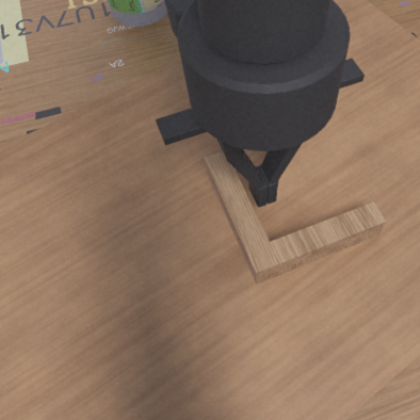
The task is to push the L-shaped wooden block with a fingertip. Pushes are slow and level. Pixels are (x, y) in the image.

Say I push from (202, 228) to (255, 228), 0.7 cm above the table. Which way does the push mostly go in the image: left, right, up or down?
right

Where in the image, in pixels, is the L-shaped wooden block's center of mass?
(277, 225)

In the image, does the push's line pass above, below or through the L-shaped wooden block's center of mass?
Through it

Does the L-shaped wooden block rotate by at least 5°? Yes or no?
No
